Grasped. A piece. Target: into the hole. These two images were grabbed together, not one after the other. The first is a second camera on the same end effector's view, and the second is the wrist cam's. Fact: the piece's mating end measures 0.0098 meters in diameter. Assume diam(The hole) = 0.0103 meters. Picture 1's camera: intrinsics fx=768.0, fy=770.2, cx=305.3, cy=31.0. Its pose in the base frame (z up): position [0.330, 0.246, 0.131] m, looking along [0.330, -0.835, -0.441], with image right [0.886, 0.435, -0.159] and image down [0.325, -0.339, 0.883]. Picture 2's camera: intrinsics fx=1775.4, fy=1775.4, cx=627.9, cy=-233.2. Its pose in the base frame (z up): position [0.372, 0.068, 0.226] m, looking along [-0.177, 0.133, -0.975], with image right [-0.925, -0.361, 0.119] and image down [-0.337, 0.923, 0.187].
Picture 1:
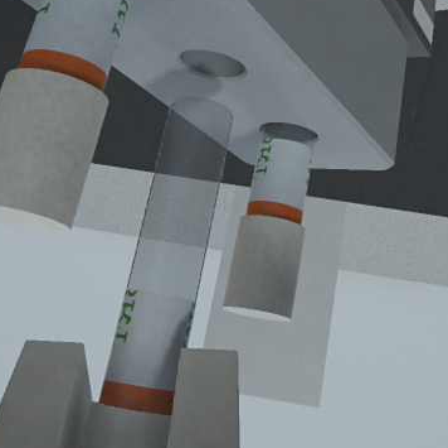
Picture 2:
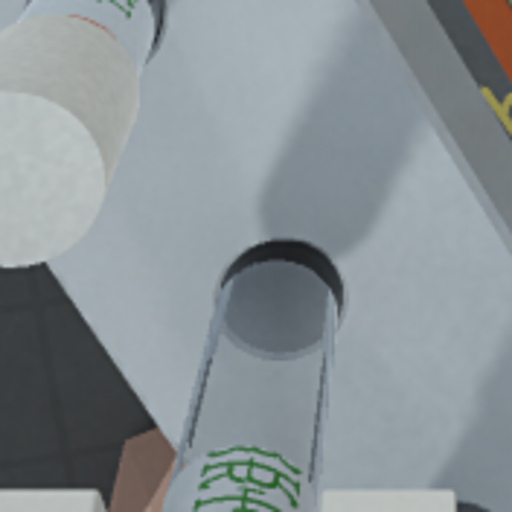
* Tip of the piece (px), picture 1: x=202, y=107
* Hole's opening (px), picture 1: x=212, y=65
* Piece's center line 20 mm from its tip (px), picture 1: x=173, y=239
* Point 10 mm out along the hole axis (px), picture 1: x=197, y=127
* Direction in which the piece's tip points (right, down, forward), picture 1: [0.15, -0.89, 0.43]
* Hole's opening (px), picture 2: x=281, y=299
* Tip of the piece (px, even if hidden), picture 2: x=276, y=311
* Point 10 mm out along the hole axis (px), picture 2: x=272, y=360
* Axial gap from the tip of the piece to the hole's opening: 6.2 mm
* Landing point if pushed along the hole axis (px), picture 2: x=282, y=275
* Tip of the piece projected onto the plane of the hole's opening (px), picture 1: x=211, y=71
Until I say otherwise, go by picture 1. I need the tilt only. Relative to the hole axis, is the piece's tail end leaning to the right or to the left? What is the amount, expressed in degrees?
0.7° right
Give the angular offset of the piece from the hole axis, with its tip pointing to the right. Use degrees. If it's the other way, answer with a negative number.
-0.7
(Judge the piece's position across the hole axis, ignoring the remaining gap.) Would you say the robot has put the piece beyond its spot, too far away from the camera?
Yes
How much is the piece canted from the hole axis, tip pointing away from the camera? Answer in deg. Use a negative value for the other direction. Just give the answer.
-0.7
